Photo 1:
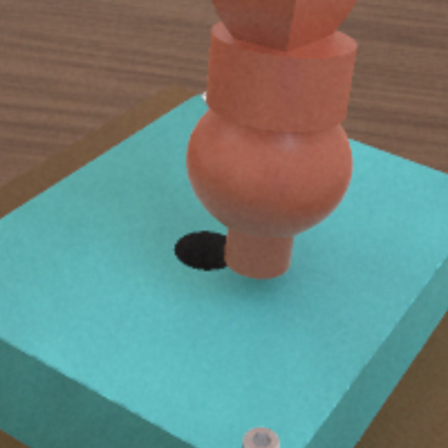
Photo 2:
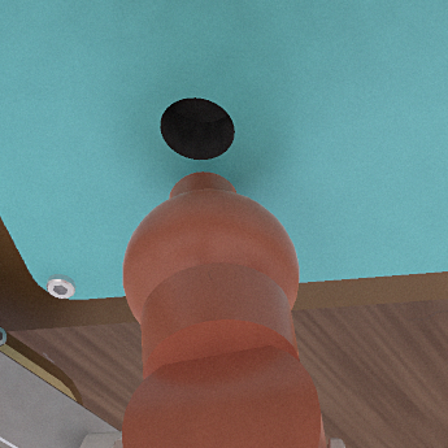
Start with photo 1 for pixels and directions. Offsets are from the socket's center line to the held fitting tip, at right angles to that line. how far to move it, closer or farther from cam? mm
farther, 7 mm

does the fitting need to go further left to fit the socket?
yes

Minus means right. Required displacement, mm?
10 mm

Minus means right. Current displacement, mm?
-10 mm

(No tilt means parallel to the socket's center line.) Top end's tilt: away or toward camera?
away
